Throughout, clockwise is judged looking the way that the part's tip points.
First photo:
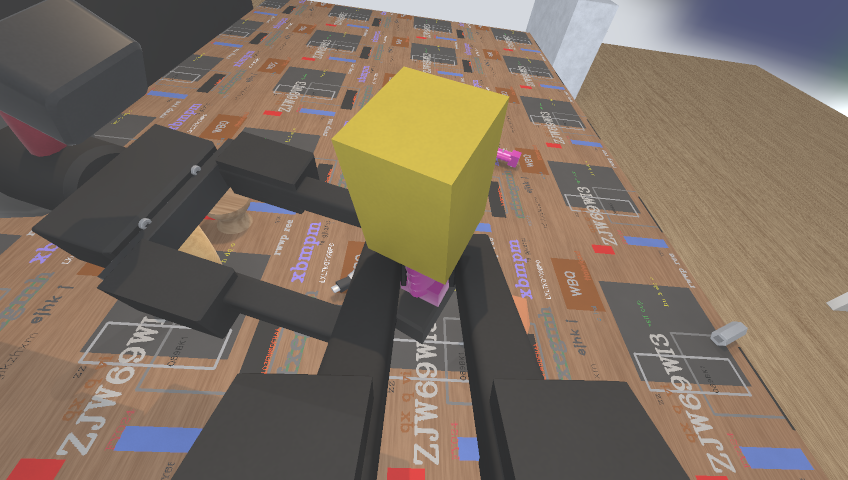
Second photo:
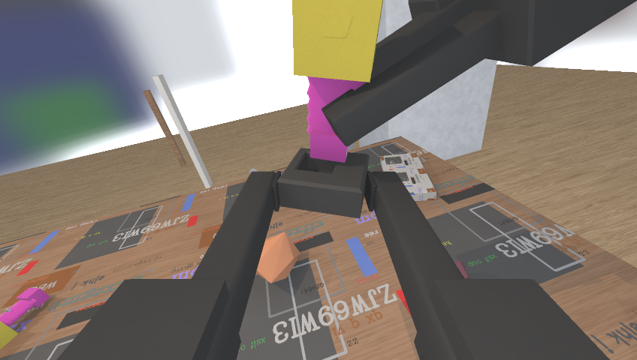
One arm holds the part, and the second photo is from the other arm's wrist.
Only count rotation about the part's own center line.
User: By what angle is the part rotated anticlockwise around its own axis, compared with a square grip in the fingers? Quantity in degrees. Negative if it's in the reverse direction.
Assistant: -28
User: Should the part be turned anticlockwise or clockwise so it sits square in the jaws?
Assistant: Anticlockwise
